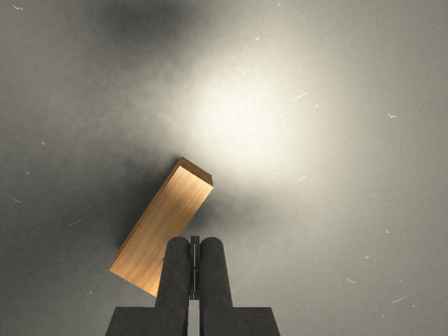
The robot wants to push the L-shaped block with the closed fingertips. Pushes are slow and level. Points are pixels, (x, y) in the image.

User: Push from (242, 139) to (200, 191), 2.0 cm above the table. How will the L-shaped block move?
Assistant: It slides along with almost no turn.
